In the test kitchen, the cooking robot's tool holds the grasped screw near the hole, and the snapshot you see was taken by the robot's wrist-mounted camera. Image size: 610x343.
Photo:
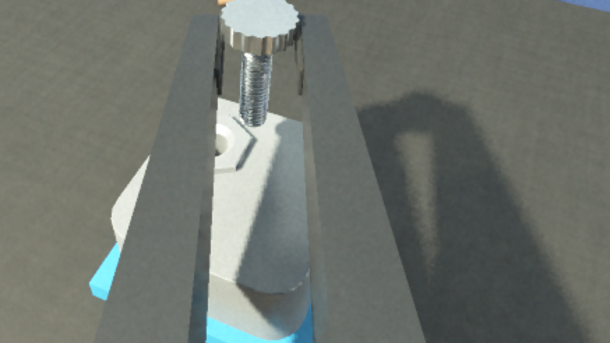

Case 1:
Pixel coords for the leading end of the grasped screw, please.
(252,118)
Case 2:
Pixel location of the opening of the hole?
(211,140)
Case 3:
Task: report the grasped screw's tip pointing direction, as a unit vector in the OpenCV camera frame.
[-0.06, 0.80, 0.60]
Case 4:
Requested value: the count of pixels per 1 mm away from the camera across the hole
2.6
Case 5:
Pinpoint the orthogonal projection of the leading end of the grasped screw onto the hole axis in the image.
(210,116)
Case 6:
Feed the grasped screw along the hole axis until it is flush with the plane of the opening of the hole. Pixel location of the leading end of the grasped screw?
(252,142)
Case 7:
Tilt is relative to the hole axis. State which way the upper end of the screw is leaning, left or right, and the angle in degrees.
Right, 3 degrees
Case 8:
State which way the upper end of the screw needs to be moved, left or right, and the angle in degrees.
Left, 3 degrees
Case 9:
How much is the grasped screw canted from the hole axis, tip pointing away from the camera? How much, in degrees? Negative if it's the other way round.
-1
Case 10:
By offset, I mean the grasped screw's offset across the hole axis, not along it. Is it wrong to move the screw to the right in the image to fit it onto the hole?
Yes
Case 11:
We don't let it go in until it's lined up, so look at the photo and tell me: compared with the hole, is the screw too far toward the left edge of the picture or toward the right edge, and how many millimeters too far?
Toward the right edge, 11.9 mm
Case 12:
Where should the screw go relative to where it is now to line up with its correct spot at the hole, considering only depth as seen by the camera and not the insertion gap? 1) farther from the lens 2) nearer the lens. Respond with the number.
1
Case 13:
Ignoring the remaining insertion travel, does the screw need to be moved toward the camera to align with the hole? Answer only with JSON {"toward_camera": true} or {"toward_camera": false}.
{"toward_camera": false}
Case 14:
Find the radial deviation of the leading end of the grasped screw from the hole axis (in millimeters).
12.0 mm
